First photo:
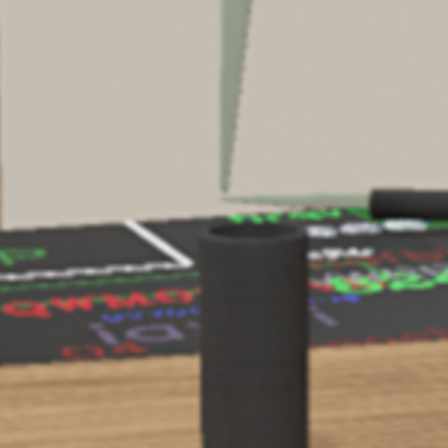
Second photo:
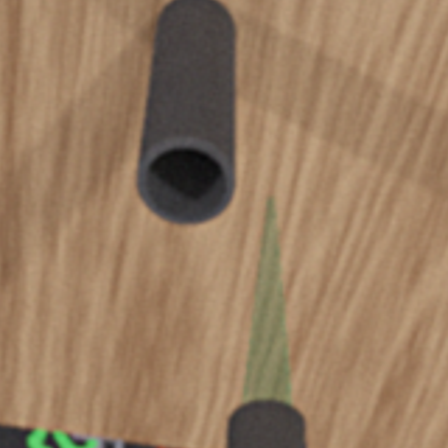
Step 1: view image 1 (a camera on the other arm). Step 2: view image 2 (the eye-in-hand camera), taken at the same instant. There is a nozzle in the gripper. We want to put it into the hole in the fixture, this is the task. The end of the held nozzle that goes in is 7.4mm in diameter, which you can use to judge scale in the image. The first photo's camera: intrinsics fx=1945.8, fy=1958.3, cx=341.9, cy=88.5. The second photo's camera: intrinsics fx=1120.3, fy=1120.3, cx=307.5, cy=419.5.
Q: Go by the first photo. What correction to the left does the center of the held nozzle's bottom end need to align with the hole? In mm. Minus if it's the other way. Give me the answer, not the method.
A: -4.8
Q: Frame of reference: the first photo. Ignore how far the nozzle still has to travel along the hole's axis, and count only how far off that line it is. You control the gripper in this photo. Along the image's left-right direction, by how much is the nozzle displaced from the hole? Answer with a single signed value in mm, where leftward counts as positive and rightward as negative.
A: +4.8 mm
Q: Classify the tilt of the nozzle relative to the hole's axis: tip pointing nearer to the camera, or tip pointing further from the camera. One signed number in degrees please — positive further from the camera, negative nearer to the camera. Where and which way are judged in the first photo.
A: 0
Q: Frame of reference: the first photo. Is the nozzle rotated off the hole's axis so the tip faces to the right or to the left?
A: Left
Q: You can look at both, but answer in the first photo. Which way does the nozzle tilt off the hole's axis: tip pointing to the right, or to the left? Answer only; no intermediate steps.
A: Left
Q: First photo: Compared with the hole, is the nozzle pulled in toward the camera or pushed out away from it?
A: Pushed out
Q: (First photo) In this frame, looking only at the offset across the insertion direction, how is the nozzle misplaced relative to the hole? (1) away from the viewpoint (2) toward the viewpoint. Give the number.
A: 1
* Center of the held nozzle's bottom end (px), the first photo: [223, 191]
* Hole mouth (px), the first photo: [254, 230]
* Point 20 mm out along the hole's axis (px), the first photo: [253, 102]
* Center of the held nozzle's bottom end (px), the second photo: [271, 200]
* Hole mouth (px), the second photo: [185, 183]
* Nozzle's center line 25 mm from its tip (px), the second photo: [269, 294]
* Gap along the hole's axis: 3.9 mm
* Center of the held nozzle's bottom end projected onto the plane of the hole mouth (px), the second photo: [270, 188]
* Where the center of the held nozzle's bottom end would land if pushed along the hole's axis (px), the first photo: [223, 215]
